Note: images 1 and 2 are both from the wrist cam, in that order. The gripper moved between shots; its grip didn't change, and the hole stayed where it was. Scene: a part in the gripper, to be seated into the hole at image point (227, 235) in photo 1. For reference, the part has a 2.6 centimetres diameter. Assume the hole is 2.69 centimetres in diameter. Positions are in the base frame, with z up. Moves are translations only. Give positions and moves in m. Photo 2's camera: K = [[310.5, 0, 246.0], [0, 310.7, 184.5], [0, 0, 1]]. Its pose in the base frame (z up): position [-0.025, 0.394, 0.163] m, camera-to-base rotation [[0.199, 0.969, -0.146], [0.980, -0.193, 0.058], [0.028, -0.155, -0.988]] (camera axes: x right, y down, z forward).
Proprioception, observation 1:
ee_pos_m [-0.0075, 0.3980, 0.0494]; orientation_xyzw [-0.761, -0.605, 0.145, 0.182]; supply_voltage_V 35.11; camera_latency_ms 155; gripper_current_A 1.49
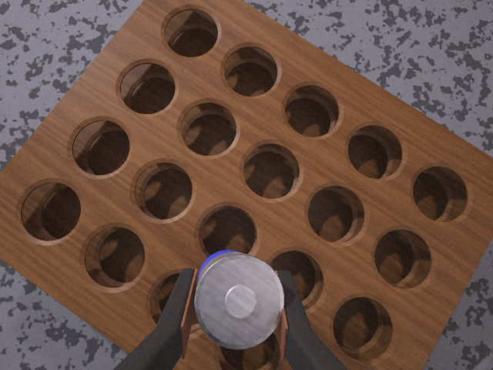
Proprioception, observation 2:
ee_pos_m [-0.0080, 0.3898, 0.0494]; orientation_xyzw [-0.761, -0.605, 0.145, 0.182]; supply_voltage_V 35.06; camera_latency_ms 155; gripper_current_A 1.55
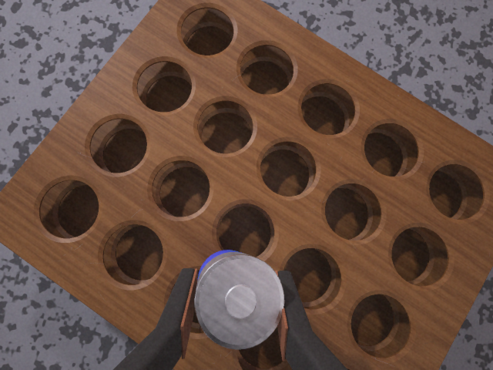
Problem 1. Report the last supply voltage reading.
35.06 V
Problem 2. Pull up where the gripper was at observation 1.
[-0.0075, 0.3980, 0.0494]
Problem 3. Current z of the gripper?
0.0494
